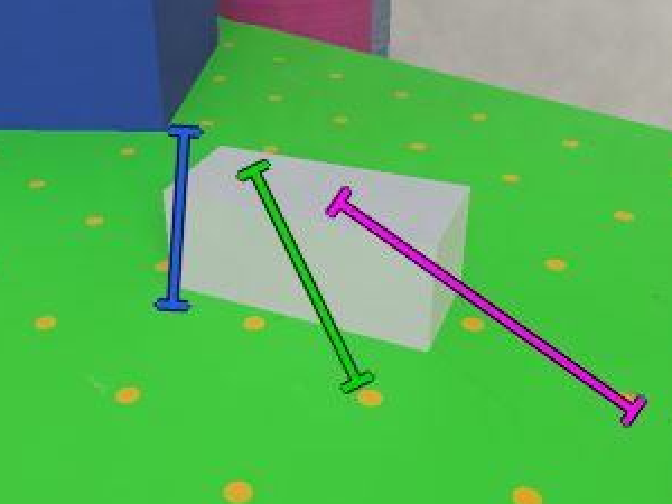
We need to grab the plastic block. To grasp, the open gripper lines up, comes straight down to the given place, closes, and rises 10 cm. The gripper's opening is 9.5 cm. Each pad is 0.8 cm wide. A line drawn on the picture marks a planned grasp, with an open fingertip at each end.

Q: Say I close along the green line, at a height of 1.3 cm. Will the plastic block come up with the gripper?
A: Yes
